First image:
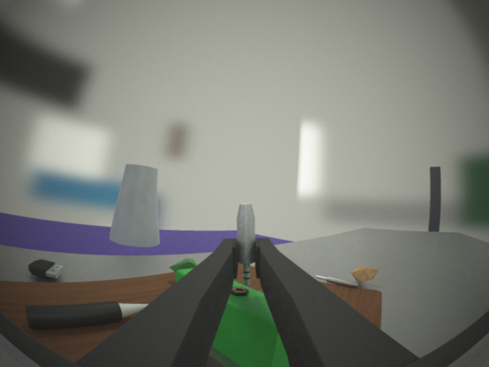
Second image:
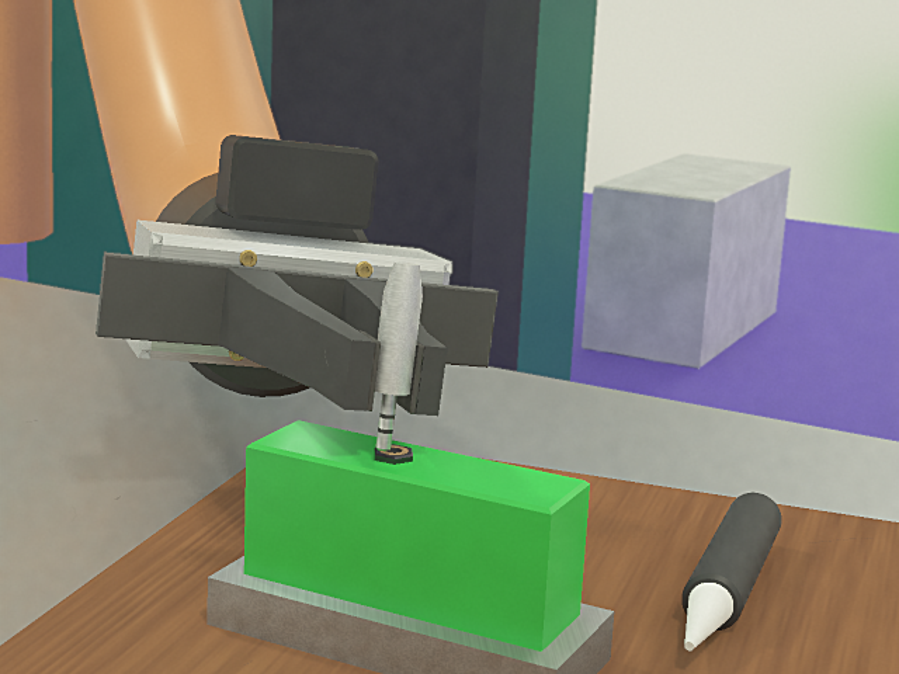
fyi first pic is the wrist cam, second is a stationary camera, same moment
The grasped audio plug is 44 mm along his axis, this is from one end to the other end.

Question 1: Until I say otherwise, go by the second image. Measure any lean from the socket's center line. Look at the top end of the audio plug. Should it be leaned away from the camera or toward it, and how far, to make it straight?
Toward the camera, 6.8 degrees
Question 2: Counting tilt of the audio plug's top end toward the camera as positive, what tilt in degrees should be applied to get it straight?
6.8°
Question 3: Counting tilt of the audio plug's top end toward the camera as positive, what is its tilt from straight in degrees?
-6.8°
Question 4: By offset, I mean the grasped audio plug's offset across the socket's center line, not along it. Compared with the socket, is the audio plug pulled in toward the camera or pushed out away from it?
Pulled in
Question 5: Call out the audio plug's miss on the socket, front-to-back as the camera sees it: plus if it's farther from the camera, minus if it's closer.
-4.6 mm
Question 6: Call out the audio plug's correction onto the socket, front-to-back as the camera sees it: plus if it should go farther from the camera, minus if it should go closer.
+4.6 mm
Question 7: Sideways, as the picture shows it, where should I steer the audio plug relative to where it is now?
Further right
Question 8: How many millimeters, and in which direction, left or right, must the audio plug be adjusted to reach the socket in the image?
2.5 mm, right
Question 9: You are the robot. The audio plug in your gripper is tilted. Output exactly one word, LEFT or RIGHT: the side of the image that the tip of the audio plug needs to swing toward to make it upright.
RIGHT
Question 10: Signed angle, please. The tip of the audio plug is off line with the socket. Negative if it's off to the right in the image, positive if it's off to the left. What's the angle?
4.9°
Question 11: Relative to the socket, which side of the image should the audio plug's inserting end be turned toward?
Right
